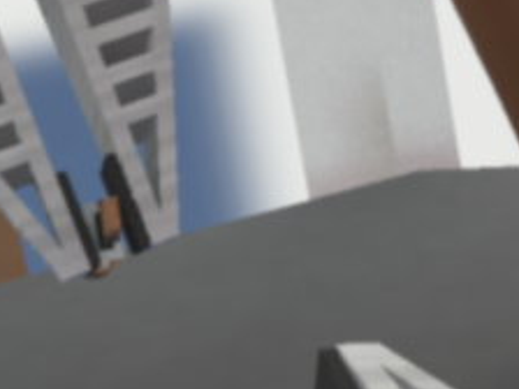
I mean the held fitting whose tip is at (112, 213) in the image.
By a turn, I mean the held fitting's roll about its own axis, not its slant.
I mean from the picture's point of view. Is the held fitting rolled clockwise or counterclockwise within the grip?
Clockwise
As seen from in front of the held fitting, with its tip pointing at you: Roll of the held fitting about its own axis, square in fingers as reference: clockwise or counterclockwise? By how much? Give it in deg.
12° clockwise
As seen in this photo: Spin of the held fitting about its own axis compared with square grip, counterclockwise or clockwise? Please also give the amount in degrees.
12° clockwise
